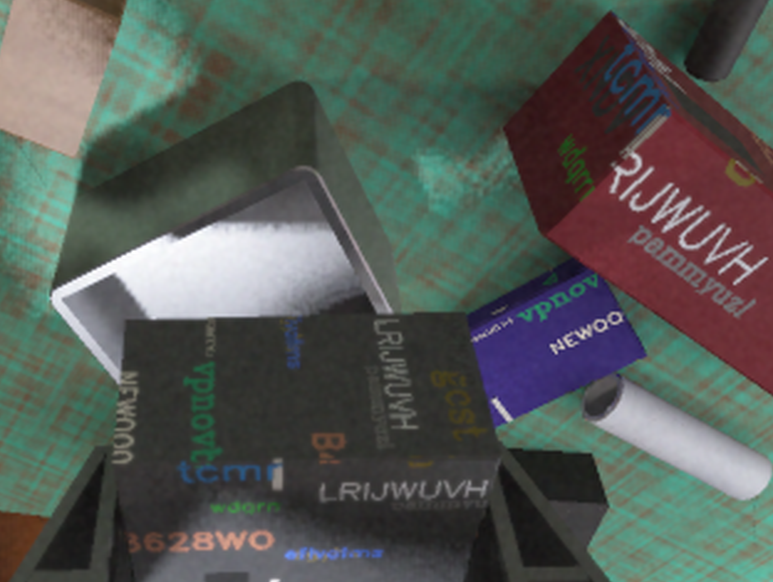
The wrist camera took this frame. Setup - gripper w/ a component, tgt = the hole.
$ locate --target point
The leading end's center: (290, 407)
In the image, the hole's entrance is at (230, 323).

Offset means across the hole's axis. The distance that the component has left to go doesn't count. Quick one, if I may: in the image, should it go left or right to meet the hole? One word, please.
left
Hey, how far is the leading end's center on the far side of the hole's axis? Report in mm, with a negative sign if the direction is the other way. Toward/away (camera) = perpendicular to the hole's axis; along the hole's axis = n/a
-9
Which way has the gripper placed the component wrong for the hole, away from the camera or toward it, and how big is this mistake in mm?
Toward the camera, 9 mm.
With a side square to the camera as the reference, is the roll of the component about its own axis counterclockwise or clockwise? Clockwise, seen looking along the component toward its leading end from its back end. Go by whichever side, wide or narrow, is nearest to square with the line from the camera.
Clockwise
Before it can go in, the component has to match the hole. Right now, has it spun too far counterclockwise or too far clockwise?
clockwise
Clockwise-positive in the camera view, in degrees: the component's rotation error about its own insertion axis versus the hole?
28°
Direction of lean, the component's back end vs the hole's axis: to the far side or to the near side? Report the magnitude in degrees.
3° to the far side
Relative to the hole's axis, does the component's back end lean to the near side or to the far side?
Far side
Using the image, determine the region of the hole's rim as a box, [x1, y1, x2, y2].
[60, 179, 395, 436]
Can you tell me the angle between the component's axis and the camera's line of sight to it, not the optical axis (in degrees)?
45
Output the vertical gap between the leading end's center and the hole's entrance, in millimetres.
32
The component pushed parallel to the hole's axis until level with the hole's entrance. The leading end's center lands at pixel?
(287, 279)
